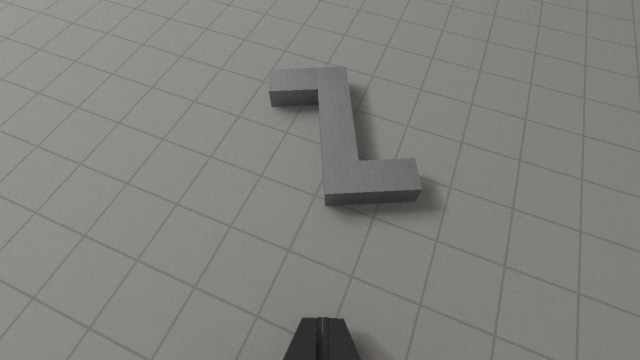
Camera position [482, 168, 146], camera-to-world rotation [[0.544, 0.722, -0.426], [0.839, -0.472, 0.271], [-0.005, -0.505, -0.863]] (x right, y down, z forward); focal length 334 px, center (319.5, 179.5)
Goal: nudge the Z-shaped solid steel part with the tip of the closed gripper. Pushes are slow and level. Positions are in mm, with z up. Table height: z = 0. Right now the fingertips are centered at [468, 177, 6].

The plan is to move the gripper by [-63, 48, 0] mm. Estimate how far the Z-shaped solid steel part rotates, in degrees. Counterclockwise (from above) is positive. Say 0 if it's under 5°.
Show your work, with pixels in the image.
The push goes from [322, 325] to [334, 156].
In the image, it goes mostly up.
The center of mass is at [336, 130].
The push's line passes through the center of mass.
Pushing up, through the center of mass, slides it with almost no turn.
Answer: 0
